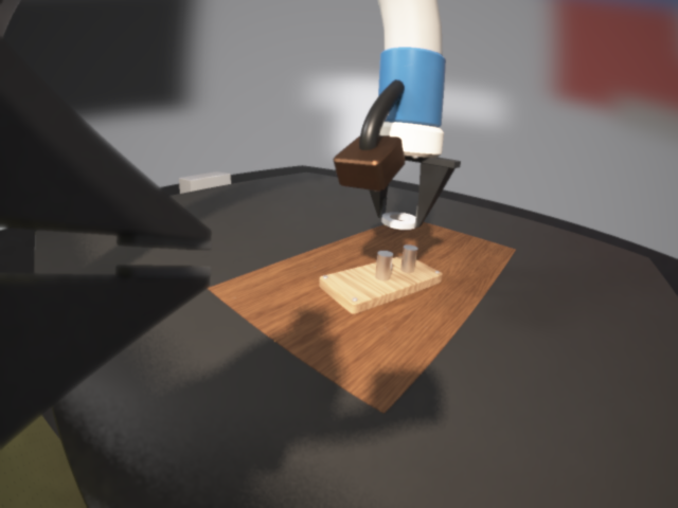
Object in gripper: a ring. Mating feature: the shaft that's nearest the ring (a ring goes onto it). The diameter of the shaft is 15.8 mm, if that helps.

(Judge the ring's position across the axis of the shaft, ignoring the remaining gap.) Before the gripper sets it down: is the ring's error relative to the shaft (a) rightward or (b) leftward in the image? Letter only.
a
